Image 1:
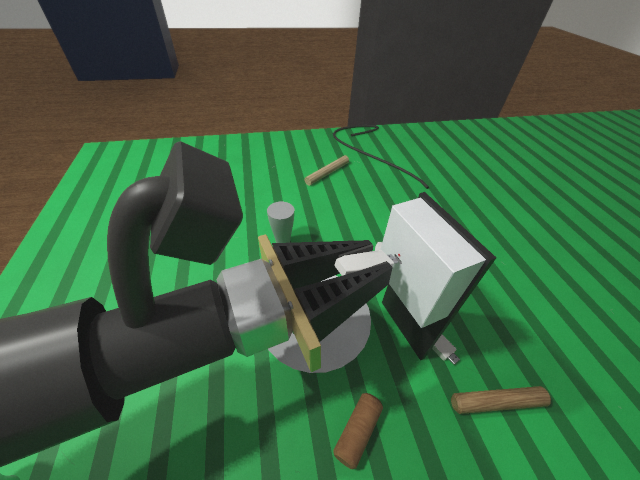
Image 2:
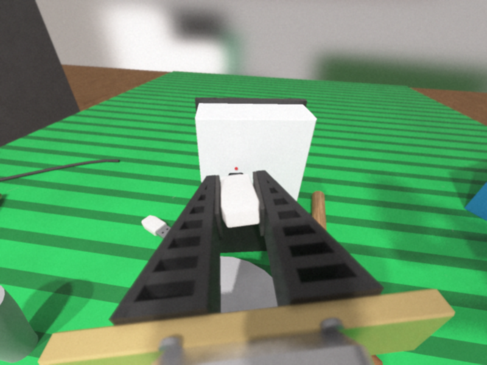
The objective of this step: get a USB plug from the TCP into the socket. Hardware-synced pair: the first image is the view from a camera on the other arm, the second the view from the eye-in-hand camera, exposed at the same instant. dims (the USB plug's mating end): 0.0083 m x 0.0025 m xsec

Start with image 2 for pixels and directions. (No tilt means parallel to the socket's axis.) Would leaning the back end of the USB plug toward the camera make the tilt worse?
Yes
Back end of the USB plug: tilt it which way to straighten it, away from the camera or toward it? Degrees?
Away from the camera, 14°
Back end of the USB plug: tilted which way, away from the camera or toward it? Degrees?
Toward the camera, 14°
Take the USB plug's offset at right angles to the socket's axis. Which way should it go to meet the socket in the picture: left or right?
Right
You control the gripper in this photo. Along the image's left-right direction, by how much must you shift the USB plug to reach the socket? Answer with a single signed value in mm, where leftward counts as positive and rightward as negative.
-1.1 mm
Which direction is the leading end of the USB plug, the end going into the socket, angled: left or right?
left
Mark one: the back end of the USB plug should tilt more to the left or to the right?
left
